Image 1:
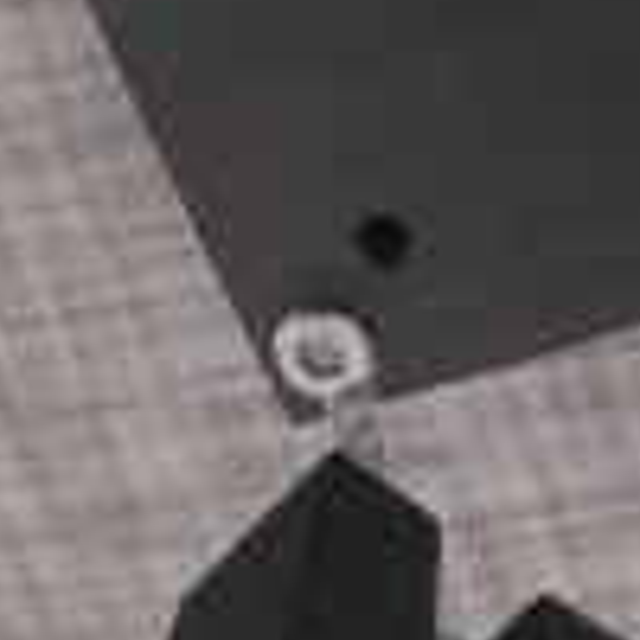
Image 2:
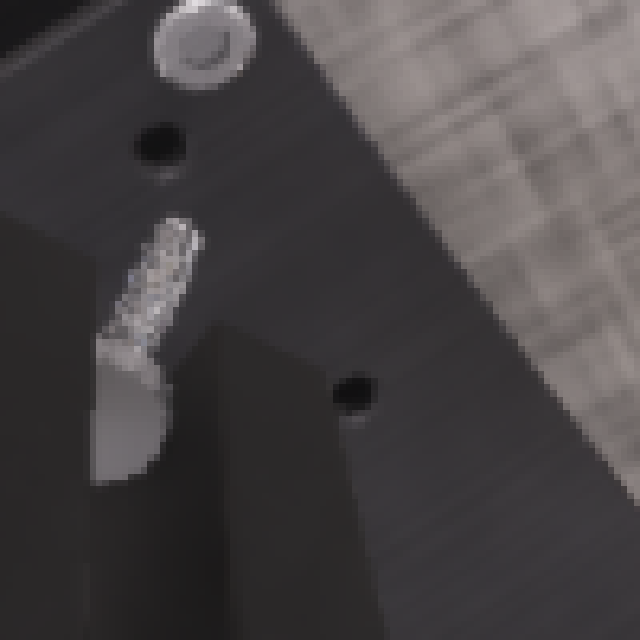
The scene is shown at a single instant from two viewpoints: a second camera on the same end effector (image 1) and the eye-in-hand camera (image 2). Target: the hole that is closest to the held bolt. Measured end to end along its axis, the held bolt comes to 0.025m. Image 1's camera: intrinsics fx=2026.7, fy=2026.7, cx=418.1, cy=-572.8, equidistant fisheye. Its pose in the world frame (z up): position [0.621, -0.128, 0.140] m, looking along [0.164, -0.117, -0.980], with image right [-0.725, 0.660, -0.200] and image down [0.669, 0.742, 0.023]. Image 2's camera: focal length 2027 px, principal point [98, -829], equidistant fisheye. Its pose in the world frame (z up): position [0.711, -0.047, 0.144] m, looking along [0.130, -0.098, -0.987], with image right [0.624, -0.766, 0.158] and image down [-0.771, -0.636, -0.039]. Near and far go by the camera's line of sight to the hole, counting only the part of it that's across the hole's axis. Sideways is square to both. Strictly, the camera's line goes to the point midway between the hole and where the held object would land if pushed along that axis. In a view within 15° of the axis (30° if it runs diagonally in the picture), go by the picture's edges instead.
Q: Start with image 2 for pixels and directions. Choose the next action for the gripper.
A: Tilt the held bolt's rear end 16° to the right and 14° away from the viewer, pivoting on its tip. Move the held bolt 2 mm to the right and 3 mm away from the viewer. Then guide it straight in.
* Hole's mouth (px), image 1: [380, 243]
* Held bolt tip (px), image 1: [352, 401]
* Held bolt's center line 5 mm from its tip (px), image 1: [361, 453]
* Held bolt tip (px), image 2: [176, 239]
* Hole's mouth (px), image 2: [163, 151]
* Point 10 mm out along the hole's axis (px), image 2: [193, 216]
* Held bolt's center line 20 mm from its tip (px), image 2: [113, 376]
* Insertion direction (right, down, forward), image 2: [-0.16, 0.04, 0.99]
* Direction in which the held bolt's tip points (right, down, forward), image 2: [0.19, 0.15, 0.97]
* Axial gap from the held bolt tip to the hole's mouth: 17 mm
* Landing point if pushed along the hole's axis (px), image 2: [126, 124]
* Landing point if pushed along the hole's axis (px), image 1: [412, 281]
